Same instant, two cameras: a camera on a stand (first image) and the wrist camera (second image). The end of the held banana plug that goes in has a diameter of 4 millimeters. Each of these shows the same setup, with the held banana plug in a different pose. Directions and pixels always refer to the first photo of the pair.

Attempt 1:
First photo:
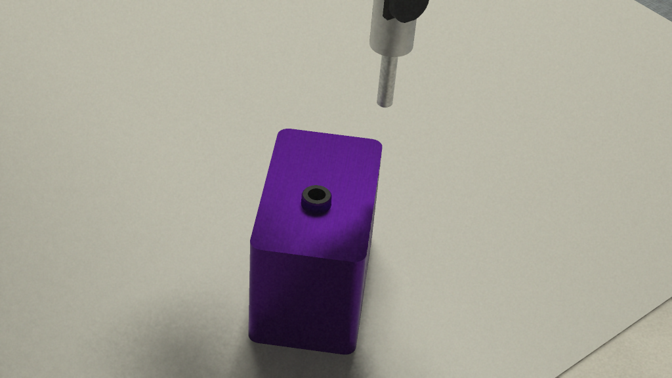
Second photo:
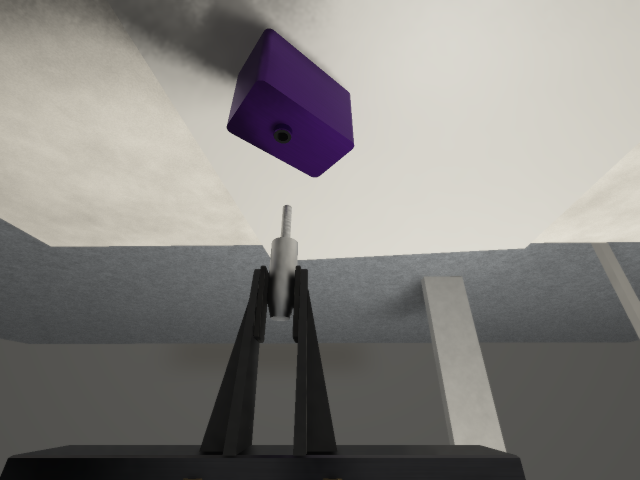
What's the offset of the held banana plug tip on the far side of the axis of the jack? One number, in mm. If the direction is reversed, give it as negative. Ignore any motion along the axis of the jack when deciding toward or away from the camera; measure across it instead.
12.5
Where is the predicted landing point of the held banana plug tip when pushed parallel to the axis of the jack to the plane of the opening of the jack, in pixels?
[377, 168]
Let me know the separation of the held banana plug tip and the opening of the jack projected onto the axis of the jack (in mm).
20.9

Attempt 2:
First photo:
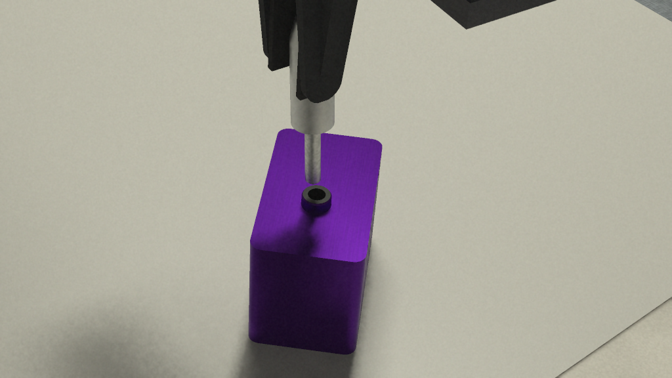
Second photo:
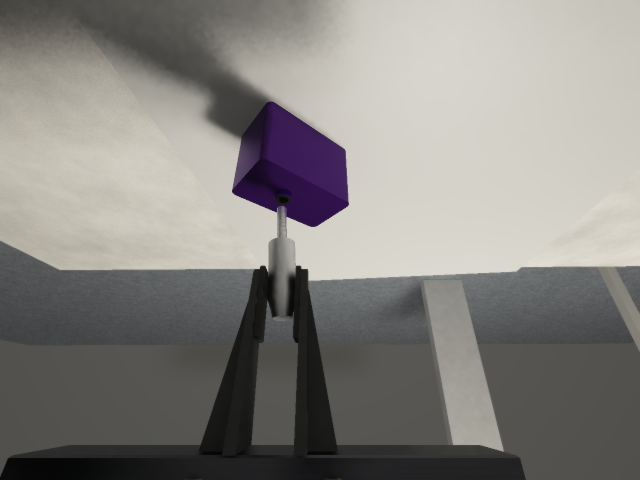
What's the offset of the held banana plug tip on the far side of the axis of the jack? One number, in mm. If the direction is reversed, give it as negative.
-0.9
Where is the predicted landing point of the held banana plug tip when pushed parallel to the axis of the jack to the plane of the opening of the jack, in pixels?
[312, 196]
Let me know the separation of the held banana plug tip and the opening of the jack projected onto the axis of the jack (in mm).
5.3

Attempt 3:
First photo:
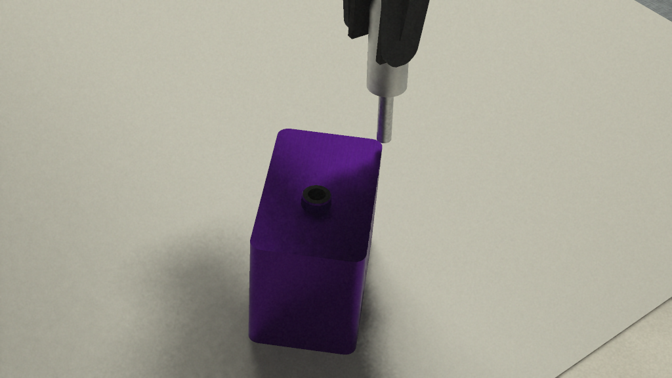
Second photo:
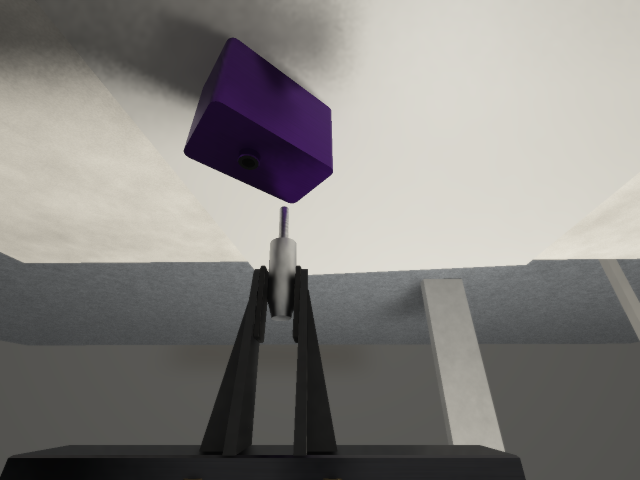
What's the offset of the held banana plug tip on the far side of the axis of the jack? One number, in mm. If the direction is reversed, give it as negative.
24.1
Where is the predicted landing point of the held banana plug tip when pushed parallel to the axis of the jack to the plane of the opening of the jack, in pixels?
[383, 140]
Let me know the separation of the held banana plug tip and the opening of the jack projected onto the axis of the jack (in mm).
0.2
